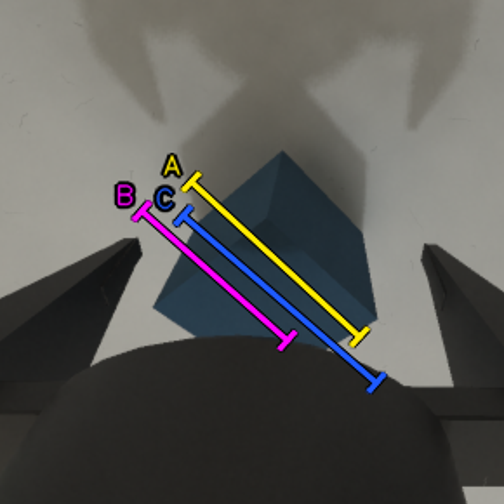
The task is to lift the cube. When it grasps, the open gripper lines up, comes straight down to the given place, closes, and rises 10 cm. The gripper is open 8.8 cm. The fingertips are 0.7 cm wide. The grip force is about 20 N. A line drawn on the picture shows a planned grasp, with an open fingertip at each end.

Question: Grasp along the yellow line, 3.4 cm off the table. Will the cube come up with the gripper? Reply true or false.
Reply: true
